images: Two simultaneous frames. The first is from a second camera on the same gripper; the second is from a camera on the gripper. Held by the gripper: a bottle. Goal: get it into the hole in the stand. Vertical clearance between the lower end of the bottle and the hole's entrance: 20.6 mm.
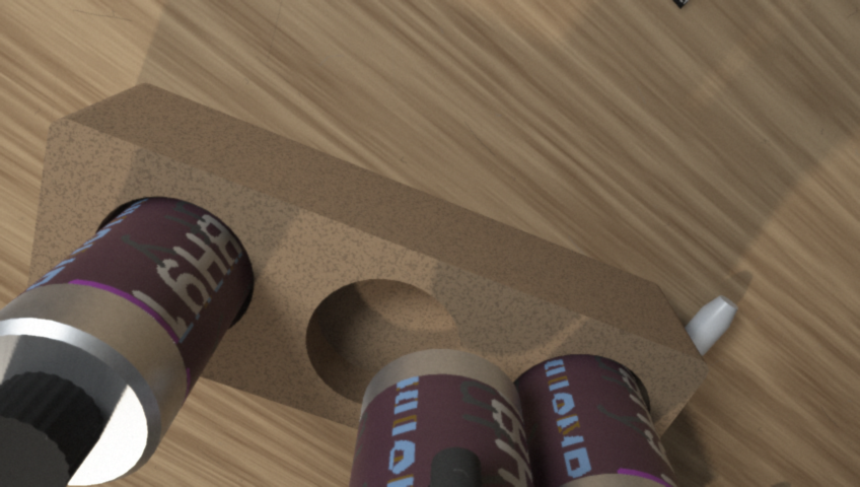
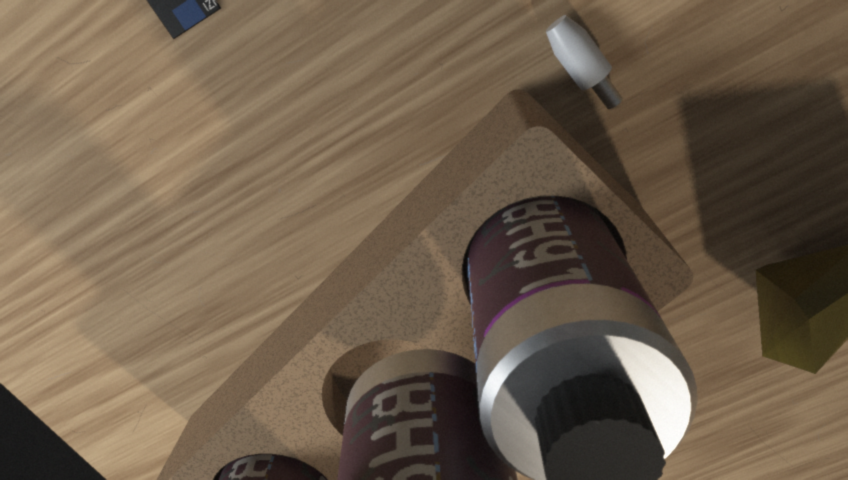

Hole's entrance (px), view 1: (382,346)
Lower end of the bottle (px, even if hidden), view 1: (441,406)
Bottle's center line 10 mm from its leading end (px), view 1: (441,434)
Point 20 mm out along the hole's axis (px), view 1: (375,391)
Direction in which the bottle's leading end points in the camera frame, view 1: [0.03, -0.48, 0.87]
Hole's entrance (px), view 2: (394,400)
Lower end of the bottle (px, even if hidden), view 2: (423,407)
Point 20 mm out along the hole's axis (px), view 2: (389,447)
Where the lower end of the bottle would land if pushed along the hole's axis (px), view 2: (425,361)
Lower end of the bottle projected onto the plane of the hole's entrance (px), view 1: (442,359)
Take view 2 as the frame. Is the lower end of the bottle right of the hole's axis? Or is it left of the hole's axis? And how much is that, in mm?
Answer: Right, 9 mm
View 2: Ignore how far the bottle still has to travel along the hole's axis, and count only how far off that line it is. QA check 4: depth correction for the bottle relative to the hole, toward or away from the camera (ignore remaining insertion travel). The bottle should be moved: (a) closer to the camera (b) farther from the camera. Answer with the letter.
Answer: b
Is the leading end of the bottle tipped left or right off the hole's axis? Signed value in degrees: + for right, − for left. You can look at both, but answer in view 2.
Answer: -3.4
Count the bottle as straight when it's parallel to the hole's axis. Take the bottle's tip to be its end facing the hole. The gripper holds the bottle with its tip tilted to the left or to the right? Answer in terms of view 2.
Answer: The tip is tilted to the left.
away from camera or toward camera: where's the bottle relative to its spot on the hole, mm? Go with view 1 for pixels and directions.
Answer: away from camera, 2 mm
